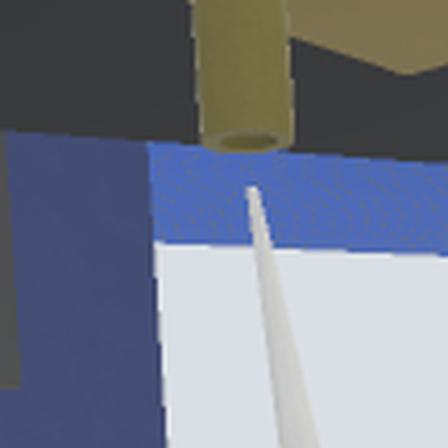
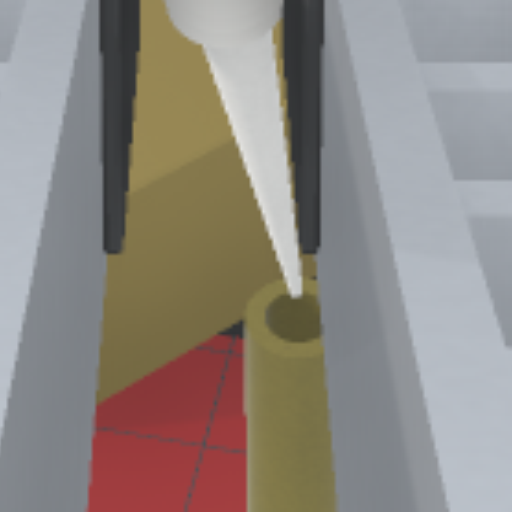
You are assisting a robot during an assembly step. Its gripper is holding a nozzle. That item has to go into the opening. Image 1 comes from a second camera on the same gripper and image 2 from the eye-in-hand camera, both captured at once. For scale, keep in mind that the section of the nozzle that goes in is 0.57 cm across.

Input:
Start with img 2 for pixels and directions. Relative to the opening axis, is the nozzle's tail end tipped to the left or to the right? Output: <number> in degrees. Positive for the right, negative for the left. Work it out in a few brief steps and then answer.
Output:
Tip at (296, 291)
30 mm back along its center line: (255, 114)
If it were straight, that would be at (298, 35)
The difference has a component of 42.1 px to the left
At about 12.37 px/mm, that's 42.1 / 12.37 = 3.4 mm
Its tail end leans asin(3.4 / 30) = 7° that way, so its tip points to the right
Answer: -7
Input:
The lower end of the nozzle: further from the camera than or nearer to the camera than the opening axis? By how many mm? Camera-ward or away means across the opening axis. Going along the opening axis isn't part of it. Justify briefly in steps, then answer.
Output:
Img 2: tip at (296, 291), opening at (298, 317)
Img 1: tip at (252, 188), opening at (248, 142)
Let g be the gap along the axis, d the offset away from img 2's camera, and s the offset to the right in img 2
s ≈ -0.1 mm
In img 2 it looks 2.2 mm out along the axis: 0.68 g + 0.73 d = 2.2
In img 1 it looks 4.7 mm out along the axis: 0.97 g + 0.25 d + 0.01 s = 4.7
Solving: g = 5.4 mm, d = -2.0 mm
Answer: Nearer, 2.0 mm
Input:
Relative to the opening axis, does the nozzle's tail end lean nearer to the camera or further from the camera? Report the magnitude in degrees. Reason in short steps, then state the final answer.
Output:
If it were straight, the nozzle would be seen about 44° from end-on
It's seen about 28° from end-on
Its tail end leans 44 - 28 = 16° nearer to the camera, so its tip points further from the camera
Answer: Nearer, 16 degrees
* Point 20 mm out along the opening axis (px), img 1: (260, 332)
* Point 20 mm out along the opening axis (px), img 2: (299, 157)
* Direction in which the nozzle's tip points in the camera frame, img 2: [0.14, 0.63, 0.77]
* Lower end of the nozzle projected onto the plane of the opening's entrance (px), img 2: (296, 332)
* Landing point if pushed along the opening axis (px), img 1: (248, 137)
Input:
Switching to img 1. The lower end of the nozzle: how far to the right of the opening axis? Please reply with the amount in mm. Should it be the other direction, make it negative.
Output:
0.1
